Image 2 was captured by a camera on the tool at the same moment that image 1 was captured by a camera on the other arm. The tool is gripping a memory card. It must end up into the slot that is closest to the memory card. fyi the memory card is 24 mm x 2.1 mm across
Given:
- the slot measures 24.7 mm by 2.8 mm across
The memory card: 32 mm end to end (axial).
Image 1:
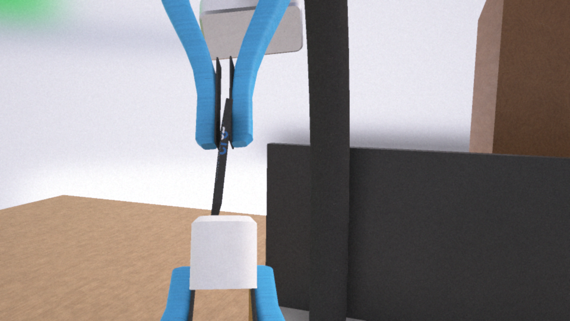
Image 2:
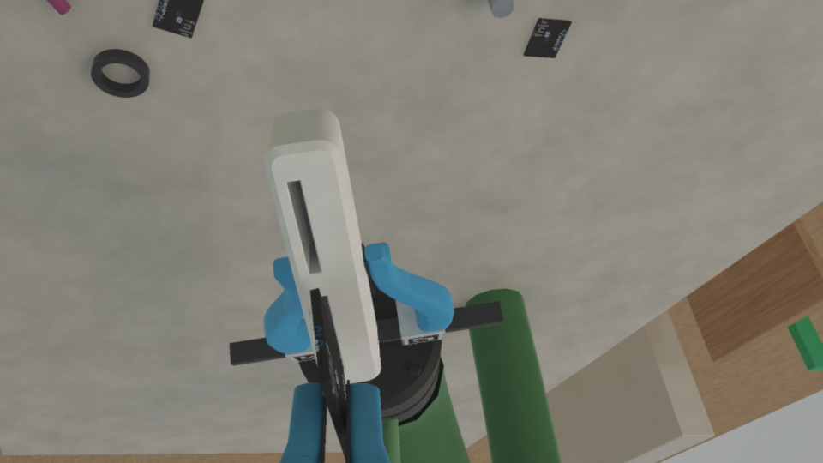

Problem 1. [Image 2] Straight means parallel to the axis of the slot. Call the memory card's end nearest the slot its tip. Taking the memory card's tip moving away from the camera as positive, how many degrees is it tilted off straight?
6°

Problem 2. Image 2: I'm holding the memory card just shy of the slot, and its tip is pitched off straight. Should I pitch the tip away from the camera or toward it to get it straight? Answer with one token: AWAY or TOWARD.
TOWARD

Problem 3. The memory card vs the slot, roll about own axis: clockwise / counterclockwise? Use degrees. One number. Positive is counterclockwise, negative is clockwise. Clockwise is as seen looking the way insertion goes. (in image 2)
4

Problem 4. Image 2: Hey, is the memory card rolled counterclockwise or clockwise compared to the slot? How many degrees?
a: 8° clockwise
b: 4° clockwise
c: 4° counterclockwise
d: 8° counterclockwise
c

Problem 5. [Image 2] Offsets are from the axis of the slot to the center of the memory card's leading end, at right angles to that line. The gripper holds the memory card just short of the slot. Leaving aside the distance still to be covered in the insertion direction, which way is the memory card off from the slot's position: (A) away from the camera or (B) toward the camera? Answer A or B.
B

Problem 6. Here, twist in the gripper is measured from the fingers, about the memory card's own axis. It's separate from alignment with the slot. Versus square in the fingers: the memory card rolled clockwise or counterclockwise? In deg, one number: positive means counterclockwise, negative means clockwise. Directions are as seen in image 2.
15

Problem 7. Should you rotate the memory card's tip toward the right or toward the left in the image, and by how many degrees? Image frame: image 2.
Toward the right, 4°
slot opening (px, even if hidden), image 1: (214, 224)
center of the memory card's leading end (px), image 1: (215, 213)
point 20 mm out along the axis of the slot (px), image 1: (215, 155)
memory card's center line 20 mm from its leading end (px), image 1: (222, 150)
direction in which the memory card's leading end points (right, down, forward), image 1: [-0.06, 0.94, -0.34]
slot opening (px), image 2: (330, 335)
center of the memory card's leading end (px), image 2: (327, 328)
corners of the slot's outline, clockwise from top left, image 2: (315, 298), (326, 296), (343, 369), (333, 370)
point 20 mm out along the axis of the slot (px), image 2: (331, 396)
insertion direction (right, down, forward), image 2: [-0.11, -0.56, 0.82]
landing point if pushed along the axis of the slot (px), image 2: (326, 318)
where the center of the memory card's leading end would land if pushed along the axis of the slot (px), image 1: (215, 226)
